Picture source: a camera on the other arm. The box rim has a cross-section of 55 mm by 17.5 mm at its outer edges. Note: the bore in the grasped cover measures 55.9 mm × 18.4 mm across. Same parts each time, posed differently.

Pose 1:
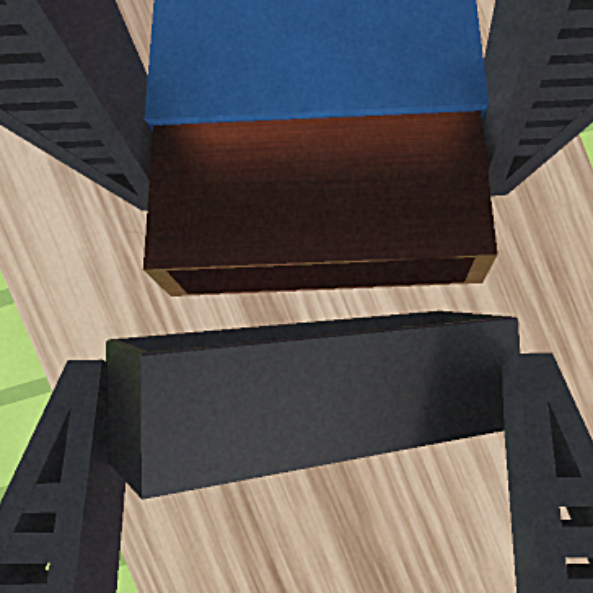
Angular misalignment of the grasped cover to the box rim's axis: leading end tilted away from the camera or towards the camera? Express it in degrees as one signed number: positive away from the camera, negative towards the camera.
-17
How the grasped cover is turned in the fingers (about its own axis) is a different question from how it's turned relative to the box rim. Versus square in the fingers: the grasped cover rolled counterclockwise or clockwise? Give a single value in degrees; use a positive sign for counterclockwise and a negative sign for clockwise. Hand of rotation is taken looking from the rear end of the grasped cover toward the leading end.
-30
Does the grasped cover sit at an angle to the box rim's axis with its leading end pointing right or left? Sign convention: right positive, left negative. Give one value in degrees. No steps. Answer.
-1
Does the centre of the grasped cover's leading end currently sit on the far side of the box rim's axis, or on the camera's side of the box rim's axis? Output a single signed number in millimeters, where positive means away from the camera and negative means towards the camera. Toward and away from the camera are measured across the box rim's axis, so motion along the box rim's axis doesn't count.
-8.6
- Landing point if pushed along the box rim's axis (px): (319, 262)
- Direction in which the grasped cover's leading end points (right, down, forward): [-0.04, -0.99, 0.11]

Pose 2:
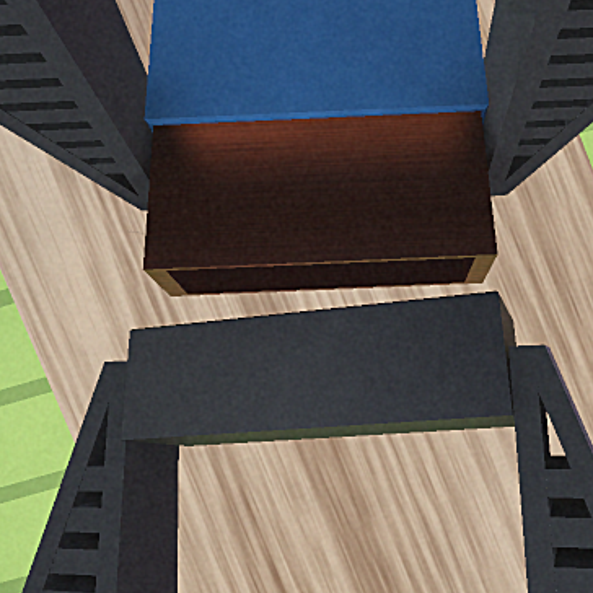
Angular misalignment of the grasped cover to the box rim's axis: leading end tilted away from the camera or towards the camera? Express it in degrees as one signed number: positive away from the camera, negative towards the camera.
0
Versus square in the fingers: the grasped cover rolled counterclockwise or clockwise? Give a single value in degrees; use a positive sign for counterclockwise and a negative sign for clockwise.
0
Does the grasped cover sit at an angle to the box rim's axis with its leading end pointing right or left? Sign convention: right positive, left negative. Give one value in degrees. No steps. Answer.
0
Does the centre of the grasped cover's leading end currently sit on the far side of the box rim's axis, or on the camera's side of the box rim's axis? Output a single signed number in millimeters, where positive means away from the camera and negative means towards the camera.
0.4
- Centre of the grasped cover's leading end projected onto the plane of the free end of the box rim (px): (323, 277)
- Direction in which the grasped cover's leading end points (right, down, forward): [-0.04, -0.92, 0.39]

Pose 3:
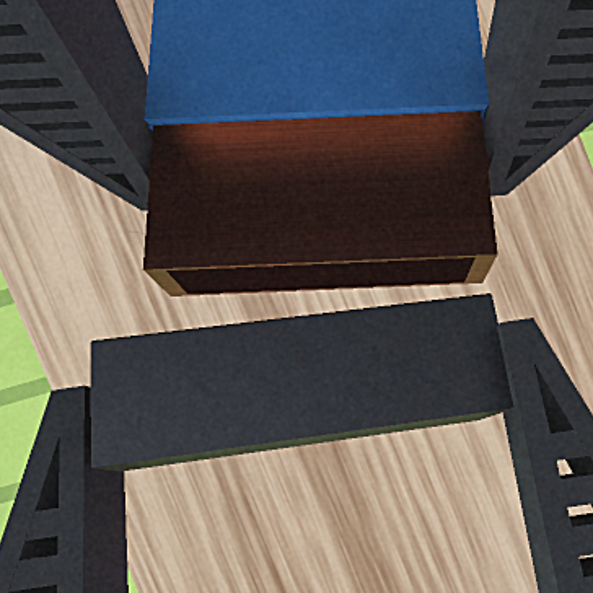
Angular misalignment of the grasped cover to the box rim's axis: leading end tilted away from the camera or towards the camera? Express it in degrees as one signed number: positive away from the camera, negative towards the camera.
-1
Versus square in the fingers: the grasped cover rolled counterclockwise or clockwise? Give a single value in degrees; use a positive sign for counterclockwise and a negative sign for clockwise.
-9
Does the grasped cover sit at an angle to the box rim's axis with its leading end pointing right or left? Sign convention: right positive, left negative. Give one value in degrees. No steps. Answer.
-6
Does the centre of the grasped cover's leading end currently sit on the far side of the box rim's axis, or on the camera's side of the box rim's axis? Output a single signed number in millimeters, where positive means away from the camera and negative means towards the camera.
-2.2
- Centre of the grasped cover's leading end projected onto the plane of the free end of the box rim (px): (296, 273)
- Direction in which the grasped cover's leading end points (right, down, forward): [-0.14, -0.92, 0.38]

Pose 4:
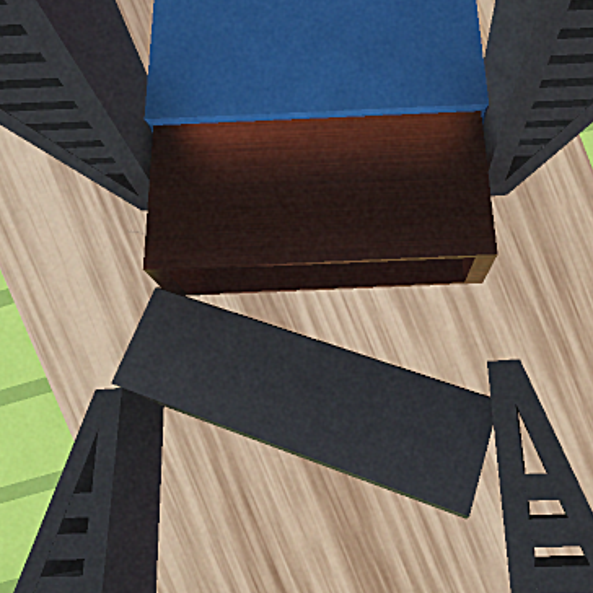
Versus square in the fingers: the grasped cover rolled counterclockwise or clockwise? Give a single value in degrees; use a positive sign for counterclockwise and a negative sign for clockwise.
-7
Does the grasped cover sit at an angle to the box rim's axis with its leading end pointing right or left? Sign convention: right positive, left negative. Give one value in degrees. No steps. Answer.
21
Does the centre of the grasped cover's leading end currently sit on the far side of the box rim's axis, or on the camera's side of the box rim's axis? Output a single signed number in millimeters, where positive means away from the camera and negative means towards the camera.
8.5
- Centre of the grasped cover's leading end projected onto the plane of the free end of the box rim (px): (325, 289)
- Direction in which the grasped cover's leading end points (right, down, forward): [0.33, -0.87, 0.37]

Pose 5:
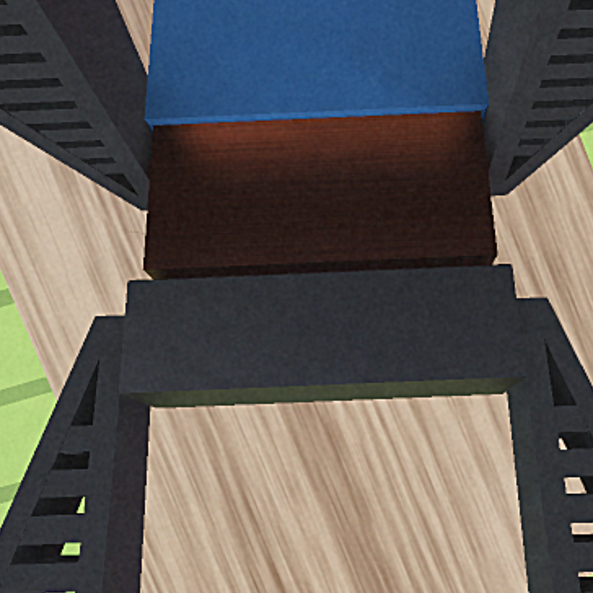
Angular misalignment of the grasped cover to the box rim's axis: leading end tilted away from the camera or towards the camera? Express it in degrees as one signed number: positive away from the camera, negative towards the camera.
0
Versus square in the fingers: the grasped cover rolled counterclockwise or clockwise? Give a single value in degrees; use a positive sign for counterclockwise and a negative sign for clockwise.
0
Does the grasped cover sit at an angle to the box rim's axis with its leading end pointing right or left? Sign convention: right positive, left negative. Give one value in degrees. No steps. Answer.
0
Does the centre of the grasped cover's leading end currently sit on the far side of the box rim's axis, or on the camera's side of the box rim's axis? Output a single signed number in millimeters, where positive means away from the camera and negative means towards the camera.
0.0
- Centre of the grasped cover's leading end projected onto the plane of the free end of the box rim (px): (323, 276)
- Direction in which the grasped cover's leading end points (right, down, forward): [-0.04, -0.92, 0.39]

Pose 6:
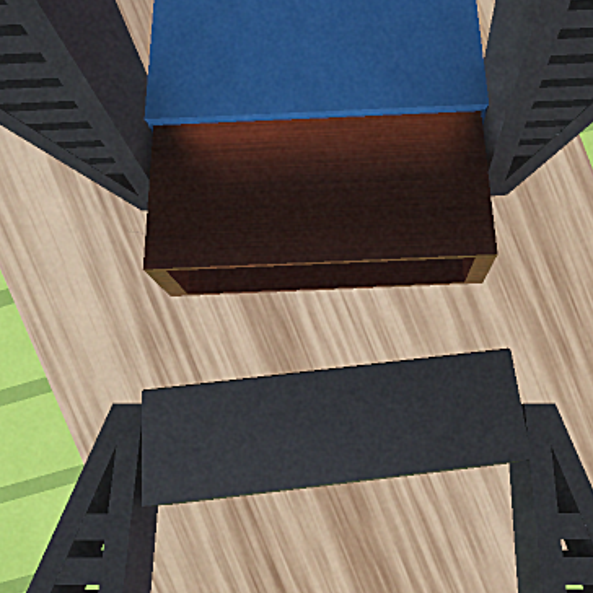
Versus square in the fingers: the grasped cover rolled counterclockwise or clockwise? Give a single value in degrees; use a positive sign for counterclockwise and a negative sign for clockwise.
0
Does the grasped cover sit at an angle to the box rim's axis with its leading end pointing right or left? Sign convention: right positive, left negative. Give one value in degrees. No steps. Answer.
-4
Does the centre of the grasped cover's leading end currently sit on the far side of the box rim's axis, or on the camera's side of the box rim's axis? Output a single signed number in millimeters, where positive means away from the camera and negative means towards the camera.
10.3
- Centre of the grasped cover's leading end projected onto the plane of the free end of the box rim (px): (327, 292)
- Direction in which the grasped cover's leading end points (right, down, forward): [-0.11, -0.91, 0.39]

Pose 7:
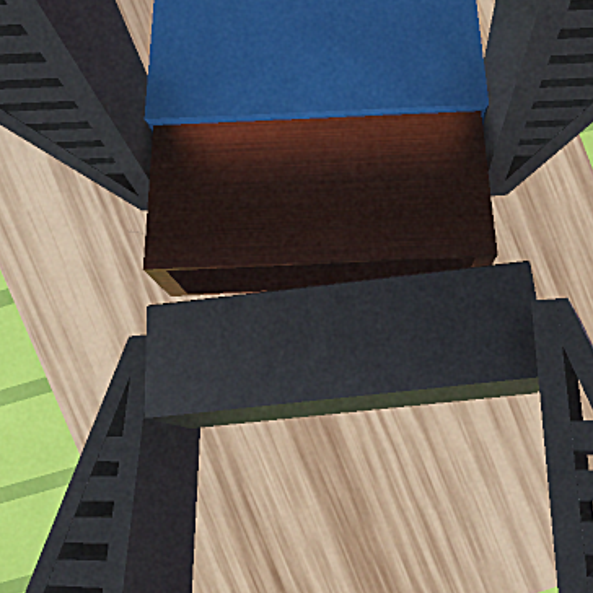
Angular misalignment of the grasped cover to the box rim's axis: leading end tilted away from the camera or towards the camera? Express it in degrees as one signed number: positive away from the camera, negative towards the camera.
0
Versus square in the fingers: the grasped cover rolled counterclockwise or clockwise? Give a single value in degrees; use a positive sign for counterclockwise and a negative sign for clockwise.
-14
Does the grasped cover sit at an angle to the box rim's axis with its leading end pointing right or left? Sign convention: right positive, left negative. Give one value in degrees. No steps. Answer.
-3
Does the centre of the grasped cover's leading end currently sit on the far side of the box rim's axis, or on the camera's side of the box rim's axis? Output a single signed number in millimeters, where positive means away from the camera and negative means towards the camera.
-0.4
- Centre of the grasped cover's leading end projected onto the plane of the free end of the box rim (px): (343, 275)
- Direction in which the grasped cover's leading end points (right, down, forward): [-0.08, -0.91, 0.40]

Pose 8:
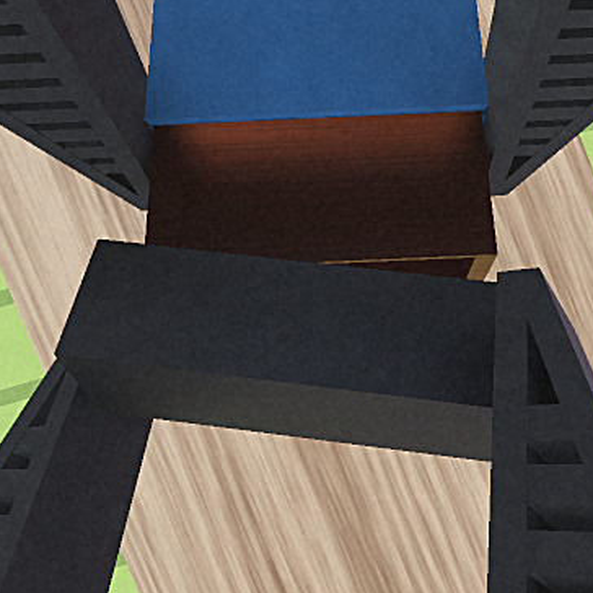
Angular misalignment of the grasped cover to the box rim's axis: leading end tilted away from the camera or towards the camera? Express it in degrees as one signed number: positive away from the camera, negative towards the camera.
13
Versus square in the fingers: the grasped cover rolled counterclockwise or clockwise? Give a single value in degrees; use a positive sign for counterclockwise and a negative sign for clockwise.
-26
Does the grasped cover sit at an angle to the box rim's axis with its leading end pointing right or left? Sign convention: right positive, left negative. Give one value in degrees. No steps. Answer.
10
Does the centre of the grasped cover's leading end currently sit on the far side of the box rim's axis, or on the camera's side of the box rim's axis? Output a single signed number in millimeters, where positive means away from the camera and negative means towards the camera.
-15.3
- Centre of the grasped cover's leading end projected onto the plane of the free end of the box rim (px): (314, 249)
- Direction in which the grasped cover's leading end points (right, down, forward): [0.13, -0.80, 0.59]
